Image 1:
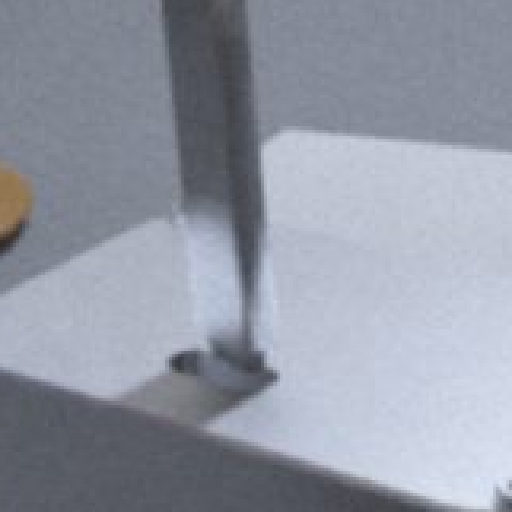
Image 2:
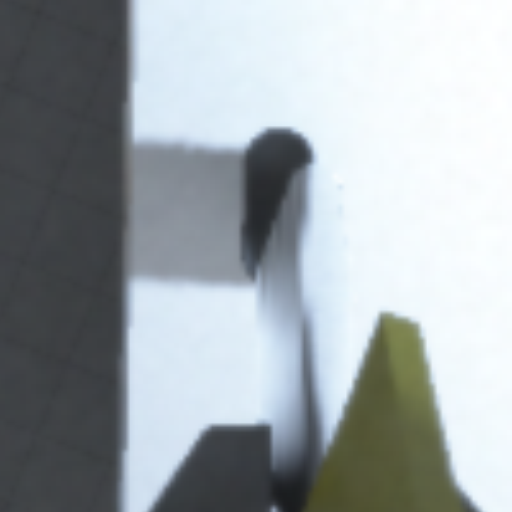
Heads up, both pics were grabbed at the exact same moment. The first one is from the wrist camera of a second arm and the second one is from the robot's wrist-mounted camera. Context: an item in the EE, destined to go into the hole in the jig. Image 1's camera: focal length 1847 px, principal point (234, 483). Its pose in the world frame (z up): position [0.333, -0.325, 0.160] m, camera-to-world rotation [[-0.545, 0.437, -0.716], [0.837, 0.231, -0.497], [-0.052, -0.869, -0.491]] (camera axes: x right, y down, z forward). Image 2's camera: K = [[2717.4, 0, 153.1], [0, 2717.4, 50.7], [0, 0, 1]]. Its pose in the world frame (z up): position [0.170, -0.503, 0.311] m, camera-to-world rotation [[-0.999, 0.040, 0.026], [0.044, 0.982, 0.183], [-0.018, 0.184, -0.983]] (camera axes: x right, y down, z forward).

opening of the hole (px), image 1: (221, 369)
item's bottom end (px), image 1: (239, 361)
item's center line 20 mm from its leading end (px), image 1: (224, 208)
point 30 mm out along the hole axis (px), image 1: (207, 134)
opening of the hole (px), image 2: (277, 208)
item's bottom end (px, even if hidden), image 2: (297, 224)
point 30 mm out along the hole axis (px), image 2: (287, 294)
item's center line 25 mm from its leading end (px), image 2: (300, 287)
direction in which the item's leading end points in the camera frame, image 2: [0.04, -0.15, 0.99]
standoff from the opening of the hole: 0.6 mm
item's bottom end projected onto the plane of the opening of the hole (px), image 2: (297, 222)
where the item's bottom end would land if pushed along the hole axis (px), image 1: (239, 366)
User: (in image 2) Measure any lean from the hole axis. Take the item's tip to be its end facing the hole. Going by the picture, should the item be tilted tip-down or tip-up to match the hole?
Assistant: tip-up
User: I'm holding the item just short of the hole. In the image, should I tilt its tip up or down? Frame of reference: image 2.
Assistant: Up
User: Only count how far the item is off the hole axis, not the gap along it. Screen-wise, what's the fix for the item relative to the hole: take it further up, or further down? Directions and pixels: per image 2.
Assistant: Take it further up on the screen.
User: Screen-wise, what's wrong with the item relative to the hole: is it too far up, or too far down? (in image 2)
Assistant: It's too far down on the screen.
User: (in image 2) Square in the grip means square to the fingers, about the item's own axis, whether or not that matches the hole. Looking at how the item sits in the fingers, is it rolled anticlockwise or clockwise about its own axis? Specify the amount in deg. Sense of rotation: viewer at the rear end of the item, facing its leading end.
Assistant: clockwise, 23.0 deg
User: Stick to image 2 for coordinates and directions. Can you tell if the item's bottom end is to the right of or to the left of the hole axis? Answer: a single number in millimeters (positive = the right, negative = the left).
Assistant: 1.8
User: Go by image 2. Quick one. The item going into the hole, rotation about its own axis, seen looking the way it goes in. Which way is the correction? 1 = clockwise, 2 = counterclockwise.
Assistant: 2
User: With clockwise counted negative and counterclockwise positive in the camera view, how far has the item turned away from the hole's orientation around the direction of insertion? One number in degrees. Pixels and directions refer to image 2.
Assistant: -18.4°
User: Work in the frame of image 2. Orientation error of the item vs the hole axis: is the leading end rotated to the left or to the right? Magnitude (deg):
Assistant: right, 1.2 deg
